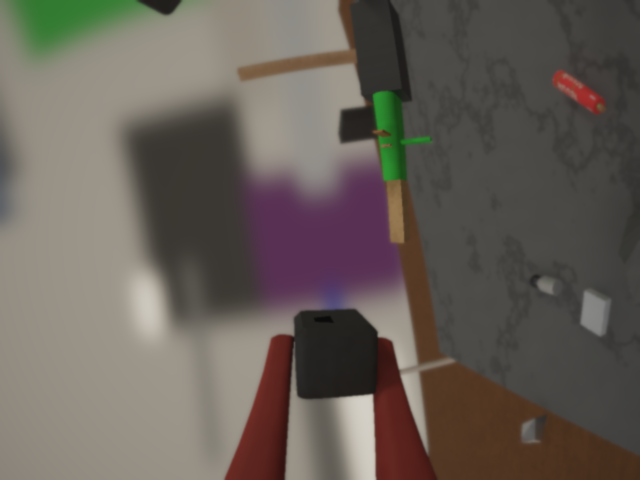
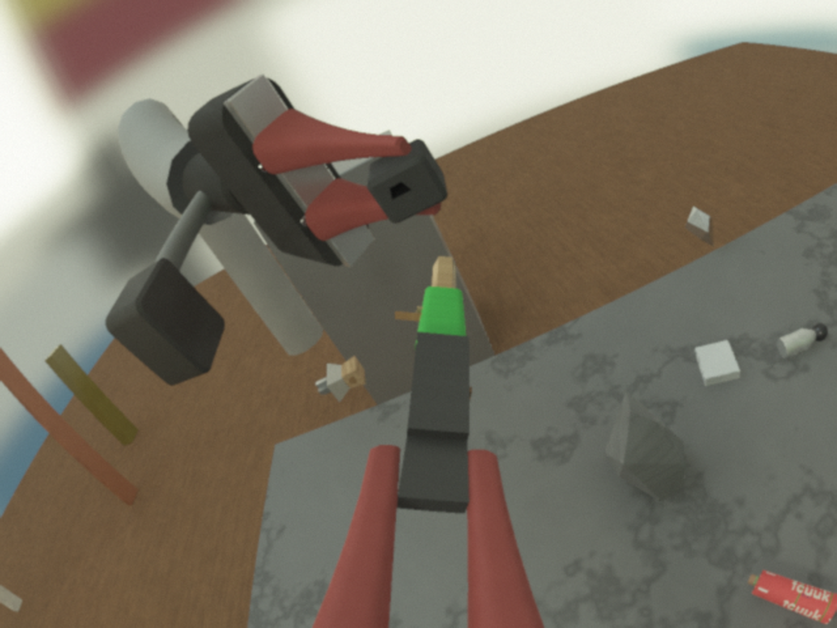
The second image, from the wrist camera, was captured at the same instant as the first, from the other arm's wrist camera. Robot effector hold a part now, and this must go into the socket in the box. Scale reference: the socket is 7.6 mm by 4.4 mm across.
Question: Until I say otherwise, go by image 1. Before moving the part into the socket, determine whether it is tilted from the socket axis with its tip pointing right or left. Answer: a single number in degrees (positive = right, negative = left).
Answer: +3
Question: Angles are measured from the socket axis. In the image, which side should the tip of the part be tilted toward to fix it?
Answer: Left
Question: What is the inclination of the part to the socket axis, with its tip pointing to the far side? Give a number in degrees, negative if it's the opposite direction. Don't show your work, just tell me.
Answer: +6
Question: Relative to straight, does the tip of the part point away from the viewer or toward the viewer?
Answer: away
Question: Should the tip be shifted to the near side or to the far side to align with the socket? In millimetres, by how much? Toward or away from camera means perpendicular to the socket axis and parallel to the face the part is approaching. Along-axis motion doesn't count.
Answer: 9 mm to the near side
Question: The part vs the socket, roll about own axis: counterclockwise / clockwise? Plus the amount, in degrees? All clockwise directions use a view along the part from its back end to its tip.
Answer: 33 deg clockwise
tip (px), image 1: [399, 241]
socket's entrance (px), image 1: [323, 319]
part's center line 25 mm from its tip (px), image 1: [393, 146]
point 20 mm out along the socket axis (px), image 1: [322, 237]
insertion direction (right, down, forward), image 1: [0.02, 1.00, -0.01]
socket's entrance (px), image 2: [398, 189]
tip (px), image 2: [445, 261]
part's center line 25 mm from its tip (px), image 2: [442, 314]
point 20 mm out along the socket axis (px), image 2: [398, 220]
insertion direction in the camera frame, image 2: [-0.02, -0.66, 0.75]
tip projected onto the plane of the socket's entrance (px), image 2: [440, 230]
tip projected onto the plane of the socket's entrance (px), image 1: [399, 311]
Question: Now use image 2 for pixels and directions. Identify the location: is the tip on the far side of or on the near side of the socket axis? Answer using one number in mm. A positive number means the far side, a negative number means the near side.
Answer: +17
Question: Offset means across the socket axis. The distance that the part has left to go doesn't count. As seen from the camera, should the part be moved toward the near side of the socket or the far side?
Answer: near
